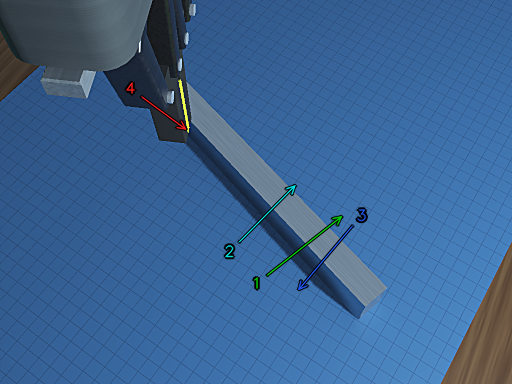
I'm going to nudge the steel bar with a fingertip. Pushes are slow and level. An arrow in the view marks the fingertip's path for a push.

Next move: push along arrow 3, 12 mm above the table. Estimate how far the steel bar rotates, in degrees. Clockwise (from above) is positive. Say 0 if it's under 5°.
20
